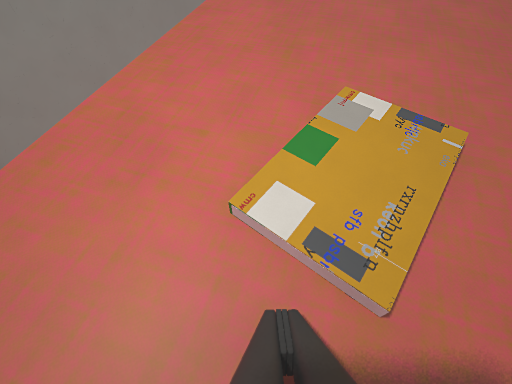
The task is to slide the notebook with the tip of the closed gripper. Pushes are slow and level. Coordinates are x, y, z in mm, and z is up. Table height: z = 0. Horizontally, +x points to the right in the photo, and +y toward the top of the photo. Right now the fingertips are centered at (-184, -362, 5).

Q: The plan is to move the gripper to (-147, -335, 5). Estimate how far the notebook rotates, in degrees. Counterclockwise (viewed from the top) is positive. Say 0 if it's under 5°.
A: 9

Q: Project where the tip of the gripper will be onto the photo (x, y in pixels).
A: (355, 255)
